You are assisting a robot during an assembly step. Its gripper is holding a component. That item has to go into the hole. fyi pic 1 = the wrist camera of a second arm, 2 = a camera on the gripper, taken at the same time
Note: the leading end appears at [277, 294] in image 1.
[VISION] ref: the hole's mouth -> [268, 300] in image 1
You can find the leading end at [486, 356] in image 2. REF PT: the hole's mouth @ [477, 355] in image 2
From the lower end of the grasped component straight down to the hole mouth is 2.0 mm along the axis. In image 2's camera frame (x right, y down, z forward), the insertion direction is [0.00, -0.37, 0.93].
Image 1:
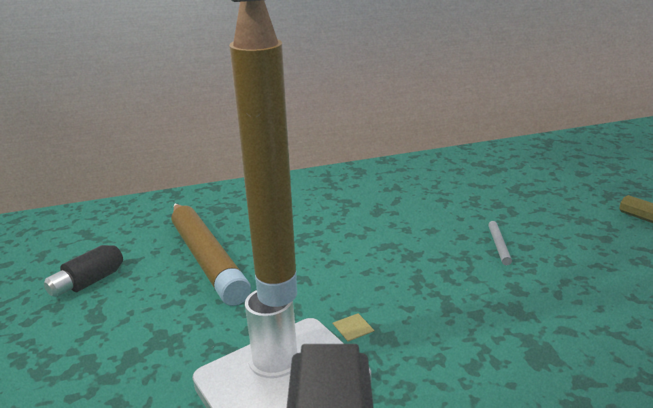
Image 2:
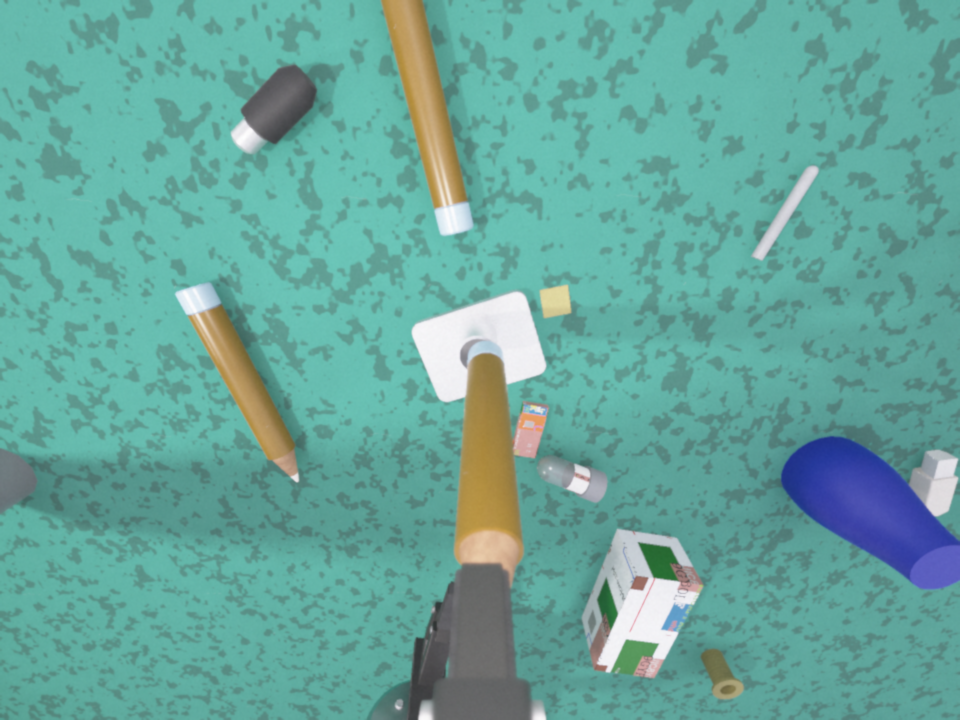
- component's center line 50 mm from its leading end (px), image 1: [269, 204]
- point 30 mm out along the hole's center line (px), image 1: [262, 245]
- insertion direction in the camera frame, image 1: [0.04, 0.90, 0.43]
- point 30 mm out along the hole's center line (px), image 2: [476, 379]
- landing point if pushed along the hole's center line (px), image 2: [485, 354]
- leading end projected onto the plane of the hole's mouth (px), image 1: [277, 298]

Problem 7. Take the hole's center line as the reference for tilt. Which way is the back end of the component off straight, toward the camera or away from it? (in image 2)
Away from the camera, by 5°.

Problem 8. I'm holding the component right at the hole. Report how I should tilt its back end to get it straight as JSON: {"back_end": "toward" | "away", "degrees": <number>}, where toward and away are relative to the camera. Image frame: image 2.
{"back_end": "toward", "degrees": 5}

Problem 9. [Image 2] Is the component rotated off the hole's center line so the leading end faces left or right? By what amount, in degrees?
0 degrees

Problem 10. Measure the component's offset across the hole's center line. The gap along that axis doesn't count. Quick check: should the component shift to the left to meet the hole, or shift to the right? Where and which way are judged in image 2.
It should shift to the left.

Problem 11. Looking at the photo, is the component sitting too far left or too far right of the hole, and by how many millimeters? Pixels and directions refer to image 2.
Too far right, 4.5 mm

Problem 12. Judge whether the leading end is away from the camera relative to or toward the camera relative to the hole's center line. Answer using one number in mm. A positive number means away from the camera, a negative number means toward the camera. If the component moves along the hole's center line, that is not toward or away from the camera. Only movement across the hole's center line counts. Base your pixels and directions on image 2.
-0.6

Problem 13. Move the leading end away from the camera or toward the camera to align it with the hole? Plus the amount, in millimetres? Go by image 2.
away, 0.6 mm

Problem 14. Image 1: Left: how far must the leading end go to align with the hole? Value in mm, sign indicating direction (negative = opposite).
4.4

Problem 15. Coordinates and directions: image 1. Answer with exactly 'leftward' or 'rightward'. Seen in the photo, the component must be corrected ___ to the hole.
leftward
